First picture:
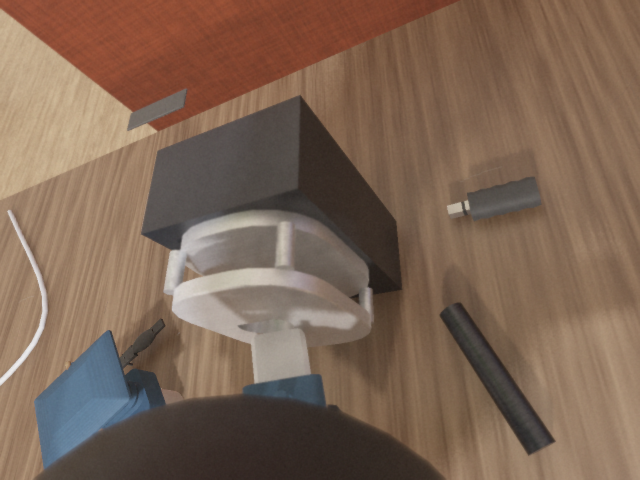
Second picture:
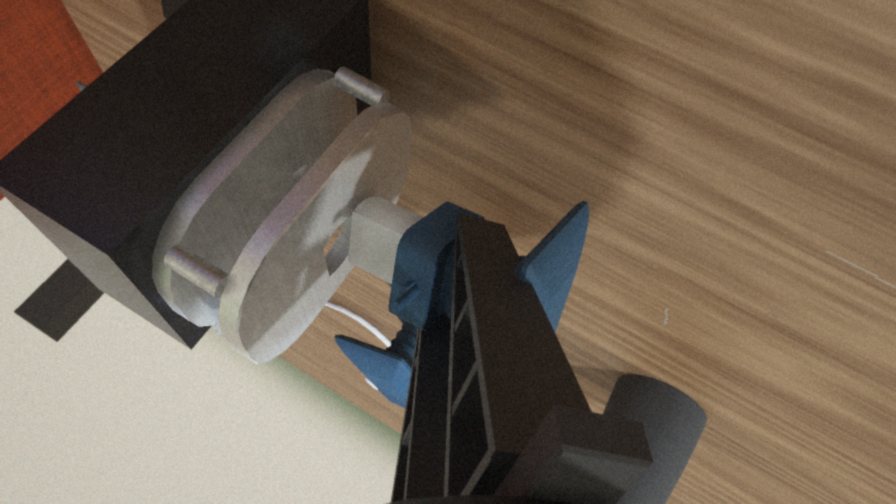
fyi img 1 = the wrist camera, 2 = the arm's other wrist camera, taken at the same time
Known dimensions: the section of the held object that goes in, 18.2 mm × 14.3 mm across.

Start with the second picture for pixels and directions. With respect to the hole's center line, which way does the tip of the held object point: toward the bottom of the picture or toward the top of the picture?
Down
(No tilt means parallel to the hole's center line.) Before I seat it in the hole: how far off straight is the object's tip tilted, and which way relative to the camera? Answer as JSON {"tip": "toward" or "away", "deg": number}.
{"tip": "away", "deg": 10}
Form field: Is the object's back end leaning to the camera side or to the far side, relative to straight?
The back end leans 10° to the camera side.
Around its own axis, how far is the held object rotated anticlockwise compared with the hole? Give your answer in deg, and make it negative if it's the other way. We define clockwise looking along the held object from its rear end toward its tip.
-27
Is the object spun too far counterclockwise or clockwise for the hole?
Clockwise
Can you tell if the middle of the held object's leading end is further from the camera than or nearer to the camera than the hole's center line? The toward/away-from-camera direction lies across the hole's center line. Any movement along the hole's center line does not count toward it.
Further
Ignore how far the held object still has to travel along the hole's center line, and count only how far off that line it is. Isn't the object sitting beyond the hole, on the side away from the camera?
Yes
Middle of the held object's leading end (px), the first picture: [277, 336]
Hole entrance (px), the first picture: [265, 326]
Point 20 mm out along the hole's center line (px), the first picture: [262, 390]
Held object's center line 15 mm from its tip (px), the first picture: [283, 381]
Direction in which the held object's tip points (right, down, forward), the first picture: [-0.16, -0.84, 0.52]
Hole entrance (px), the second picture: [339, 247]
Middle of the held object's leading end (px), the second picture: [362, 228]
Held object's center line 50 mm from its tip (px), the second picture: [541, 315]
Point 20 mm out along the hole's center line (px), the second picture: [407, 287]
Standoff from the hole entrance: 2 mm
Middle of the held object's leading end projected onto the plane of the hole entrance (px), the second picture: [356, 225]
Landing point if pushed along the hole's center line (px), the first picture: [278, 331]
